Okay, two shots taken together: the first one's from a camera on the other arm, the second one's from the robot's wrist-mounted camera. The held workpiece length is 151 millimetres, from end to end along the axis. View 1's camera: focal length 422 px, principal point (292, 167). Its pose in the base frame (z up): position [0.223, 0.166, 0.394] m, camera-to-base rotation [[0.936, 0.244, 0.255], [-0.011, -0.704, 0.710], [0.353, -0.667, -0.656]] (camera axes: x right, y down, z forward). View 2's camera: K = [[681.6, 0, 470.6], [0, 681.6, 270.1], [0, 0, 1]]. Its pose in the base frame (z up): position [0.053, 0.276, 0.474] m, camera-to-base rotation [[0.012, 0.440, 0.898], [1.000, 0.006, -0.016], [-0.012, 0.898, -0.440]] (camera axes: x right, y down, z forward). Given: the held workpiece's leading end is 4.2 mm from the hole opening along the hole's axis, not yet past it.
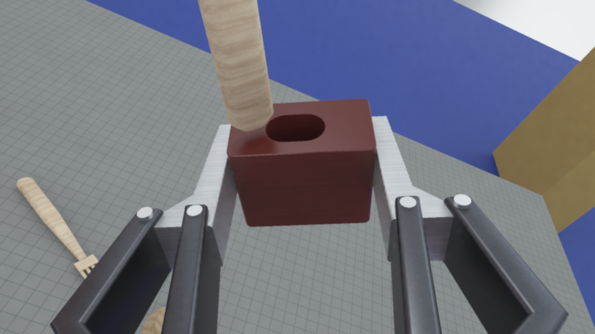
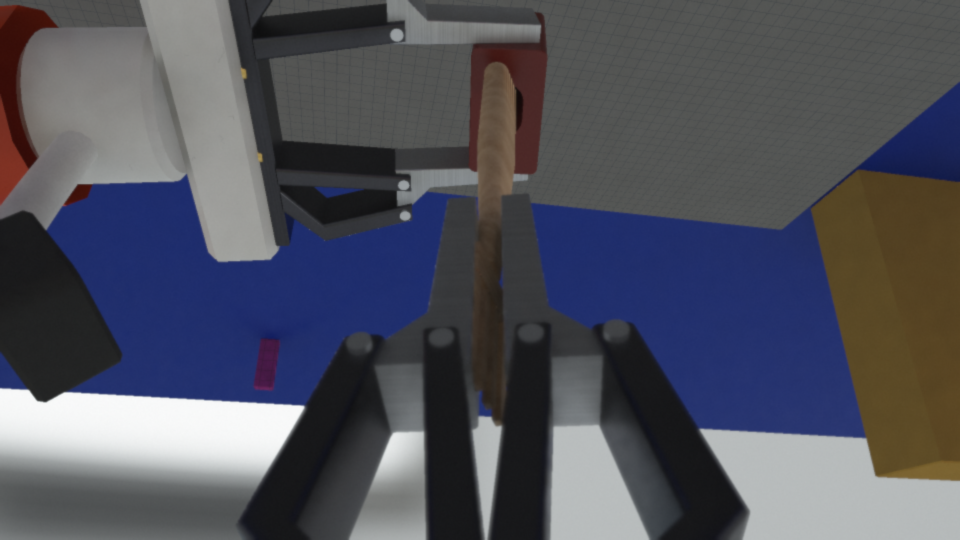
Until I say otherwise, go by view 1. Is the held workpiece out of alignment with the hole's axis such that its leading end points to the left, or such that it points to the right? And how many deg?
0 degrees

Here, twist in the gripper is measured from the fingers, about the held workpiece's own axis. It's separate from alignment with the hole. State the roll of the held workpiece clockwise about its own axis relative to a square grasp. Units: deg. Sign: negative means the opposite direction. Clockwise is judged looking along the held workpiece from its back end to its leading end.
-17

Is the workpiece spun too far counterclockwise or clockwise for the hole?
Counterclockwise

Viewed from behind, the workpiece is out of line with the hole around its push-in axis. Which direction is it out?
Counterclockwise

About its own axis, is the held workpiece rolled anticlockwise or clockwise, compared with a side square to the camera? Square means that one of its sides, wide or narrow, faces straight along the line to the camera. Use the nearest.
Anticlockwise
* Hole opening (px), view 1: (295, 127)
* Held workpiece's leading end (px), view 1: (253, 124)
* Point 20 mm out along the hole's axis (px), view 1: (290, 81)
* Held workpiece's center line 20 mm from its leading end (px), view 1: (243, 76)
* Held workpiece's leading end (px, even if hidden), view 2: (500, 78)
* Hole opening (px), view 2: (503, 110)
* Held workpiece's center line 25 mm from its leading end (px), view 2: (498, 108)
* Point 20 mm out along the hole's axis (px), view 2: (502, 135)
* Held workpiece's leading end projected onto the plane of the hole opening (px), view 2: (500, 73)
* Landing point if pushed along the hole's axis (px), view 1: (254, 133)
